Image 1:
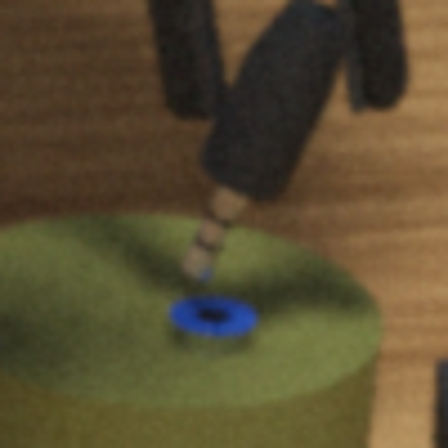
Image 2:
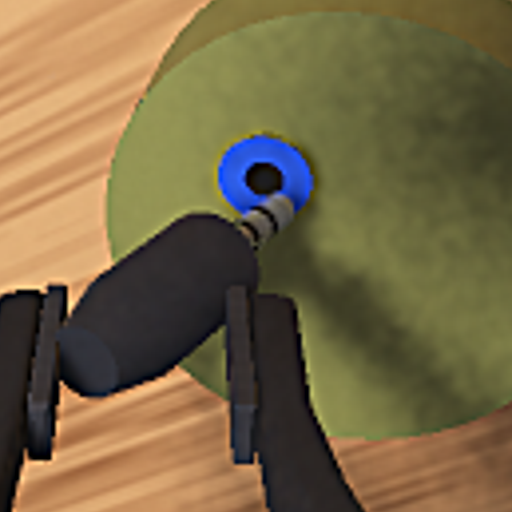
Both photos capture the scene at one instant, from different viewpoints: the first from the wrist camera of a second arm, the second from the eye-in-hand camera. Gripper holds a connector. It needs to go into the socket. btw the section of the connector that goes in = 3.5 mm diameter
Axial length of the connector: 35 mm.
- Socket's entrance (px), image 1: [212, 316]
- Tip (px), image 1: [194, 272]
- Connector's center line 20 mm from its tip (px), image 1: [263, 127]
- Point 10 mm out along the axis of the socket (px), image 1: [220, 234]
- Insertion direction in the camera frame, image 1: [-0.07, 0.92, 0.39]
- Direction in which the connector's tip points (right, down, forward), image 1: [-0.36, 0.79, 0.50]
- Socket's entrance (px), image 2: [264, 179]
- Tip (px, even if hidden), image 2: [281, 207]
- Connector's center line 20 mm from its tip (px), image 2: [177, 289]
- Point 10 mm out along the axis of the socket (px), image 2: [247, 228]
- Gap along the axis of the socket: 5 mm
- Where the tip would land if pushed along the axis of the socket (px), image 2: [288, 184]
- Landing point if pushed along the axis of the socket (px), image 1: [191, 311]
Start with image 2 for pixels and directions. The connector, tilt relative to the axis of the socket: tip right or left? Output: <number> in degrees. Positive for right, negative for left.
19
